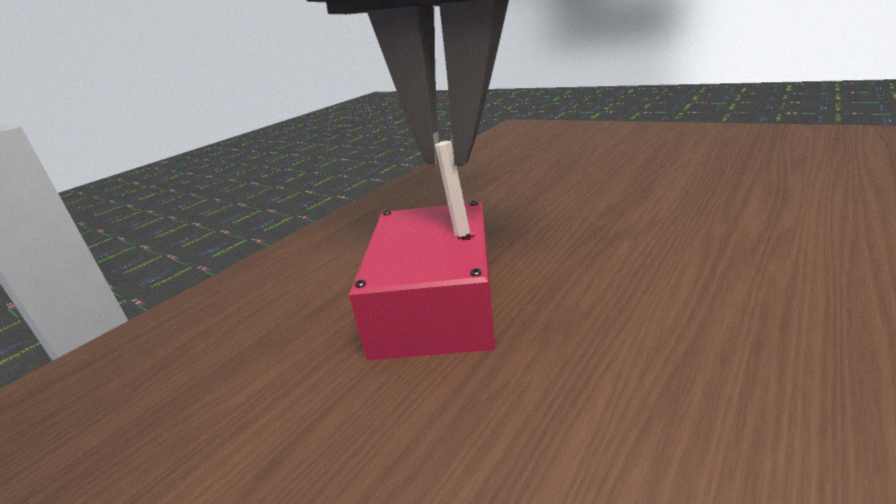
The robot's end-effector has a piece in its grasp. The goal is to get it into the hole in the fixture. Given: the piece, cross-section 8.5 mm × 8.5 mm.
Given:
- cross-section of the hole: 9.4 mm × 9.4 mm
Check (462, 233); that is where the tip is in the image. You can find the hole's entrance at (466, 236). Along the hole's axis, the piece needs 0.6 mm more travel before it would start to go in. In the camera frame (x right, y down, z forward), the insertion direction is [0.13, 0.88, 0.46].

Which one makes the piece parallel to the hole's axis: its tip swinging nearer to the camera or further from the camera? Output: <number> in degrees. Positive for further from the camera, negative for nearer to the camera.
3
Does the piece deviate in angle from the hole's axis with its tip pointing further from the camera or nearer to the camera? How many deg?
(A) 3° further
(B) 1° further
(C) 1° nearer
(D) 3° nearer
D
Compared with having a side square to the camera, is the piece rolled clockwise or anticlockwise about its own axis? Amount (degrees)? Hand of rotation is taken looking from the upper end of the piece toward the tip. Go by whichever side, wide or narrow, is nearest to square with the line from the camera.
Hard to tell from this view: probably between 24° clockwise and 8° anticlockwise. A closer look or another angle would help.
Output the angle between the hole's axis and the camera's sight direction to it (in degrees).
64°
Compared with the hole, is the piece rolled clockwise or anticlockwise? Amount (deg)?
Unclear from this view: probably between 16° clockwise and 16° anticlockwise. A closer look or another angle would help.
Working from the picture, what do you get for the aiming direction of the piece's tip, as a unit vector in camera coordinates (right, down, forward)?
[0.21, 0.89, 0.41]
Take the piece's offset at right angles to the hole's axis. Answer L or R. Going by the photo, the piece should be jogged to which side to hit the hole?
R
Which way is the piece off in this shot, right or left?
It's off to the left.
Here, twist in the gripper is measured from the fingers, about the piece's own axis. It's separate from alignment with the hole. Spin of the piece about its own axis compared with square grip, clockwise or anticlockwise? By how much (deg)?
Hard to tell from this view: probably between 3° anticlockwise and 34° anticlockwise. A closer look or another angle would help.
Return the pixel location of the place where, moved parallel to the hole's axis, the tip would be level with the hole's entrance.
(462, 234)
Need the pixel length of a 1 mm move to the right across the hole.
1.8
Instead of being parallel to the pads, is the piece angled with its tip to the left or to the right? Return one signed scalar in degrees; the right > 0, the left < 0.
8
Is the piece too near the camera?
No
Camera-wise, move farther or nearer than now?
Nearer
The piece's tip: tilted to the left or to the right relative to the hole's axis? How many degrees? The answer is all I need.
right, 4°
